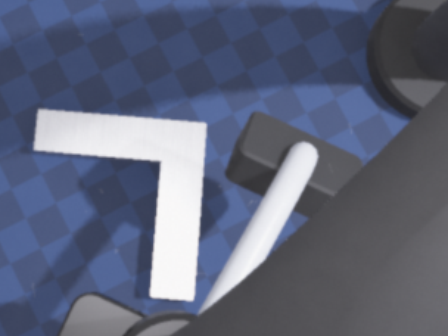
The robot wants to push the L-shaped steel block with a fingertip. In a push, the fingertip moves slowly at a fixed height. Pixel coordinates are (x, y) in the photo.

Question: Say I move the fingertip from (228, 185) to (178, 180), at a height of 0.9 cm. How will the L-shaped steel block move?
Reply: It slides along with almost no turn.
